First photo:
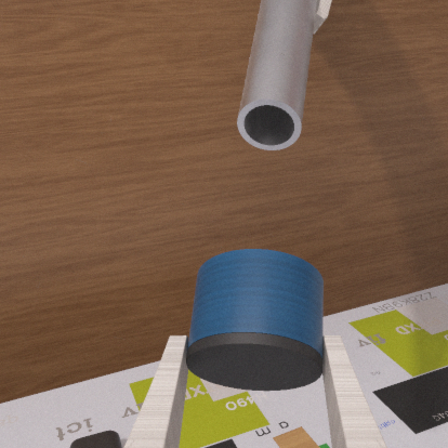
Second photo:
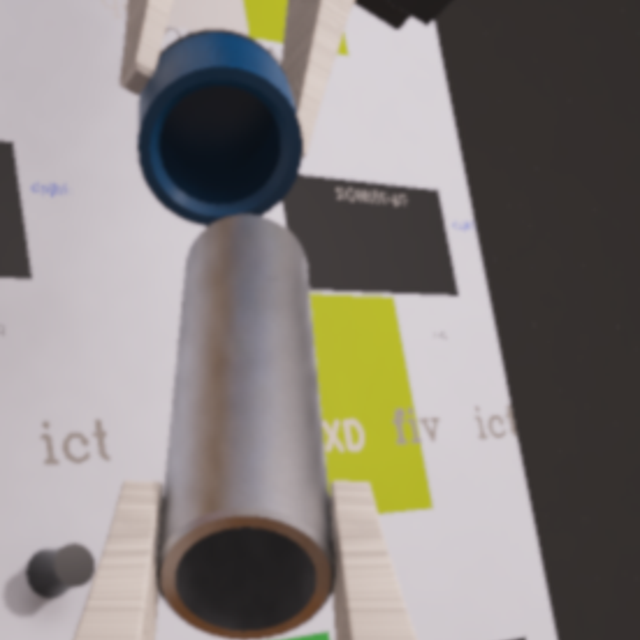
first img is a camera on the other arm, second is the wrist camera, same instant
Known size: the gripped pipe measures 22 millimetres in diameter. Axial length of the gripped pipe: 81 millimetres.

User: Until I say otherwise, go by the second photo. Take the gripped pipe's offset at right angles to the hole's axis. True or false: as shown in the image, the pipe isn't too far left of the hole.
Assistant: True
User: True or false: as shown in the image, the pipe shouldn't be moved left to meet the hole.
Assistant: False
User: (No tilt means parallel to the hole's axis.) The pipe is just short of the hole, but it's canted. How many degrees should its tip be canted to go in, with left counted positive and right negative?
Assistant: +4°
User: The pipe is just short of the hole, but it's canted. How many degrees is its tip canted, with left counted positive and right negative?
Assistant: -4°
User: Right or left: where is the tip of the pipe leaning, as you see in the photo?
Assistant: right
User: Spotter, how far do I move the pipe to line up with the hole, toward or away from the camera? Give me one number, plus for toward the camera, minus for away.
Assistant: -1.1 mm
